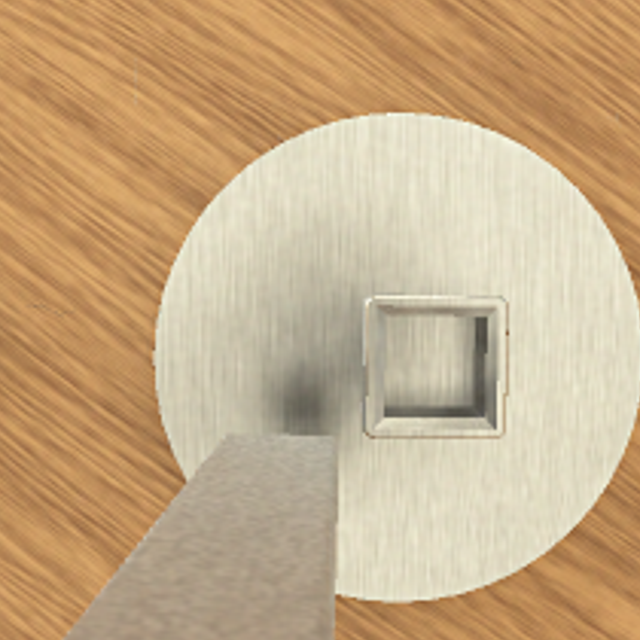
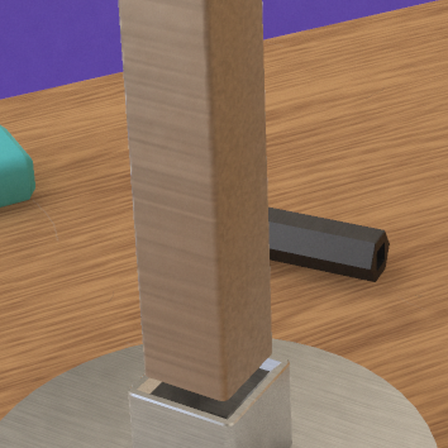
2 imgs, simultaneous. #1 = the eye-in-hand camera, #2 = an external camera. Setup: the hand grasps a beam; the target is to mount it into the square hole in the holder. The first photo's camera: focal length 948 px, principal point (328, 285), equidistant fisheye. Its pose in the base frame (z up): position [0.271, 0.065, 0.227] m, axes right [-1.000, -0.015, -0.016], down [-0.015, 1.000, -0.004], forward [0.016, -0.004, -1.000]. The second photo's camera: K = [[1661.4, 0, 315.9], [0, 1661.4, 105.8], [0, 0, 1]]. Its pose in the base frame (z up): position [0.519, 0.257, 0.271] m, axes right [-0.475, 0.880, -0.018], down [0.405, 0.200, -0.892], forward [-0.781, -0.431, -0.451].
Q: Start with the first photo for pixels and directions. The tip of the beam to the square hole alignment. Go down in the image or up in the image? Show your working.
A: Tip at (279, 492), square hole at (436, 367)
Gap along the axis ≈ 28.6 mm
Pushed straight in, it lands at (289, 462)
Its miss has a component of 94.3 px down in the image
Scale that way ≈ 4.97 px/mm
Offset = 94.3 / 4.97 = 19.0 mm
Answer: up

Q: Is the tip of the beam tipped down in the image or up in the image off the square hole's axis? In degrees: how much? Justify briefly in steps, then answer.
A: Tip at (279, 492)
50 mm back along its center line: (250, 583)
If it were straight, that would be at (251, 580)
The difference has a component of 3.0 px down in the image
At about 7.88 px/mm, that's 3.0 / 7.88 = 0.4 mm
Its back end leans asin(0.4 / 50) = 0° that way
Answer: 0 degrees

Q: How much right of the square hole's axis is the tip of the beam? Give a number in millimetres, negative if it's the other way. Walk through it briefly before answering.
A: Tip at (279, 492), square hole at (436, 367)
Gap along the axis ≈ 28.6 mm
Pushed straight in, it lands at (289, 462)
Its miss has a component of 148.0 px left
Scale that way ≈ 5.03 px/mm
Offset = 148.0 / 5.03 = 29.4 mm
Answer: -29.4

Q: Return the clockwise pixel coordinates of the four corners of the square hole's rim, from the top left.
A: (386, 315), (489, 316), (486, 419), (384, 418)

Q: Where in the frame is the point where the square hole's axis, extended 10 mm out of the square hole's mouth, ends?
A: (442, 372)

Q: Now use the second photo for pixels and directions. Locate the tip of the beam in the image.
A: (209, 362)

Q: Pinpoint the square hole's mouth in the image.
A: (209, 375)

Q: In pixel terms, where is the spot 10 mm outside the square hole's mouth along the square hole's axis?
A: (207, 340)

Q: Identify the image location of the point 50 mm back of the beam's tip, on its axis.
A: (198, 150)
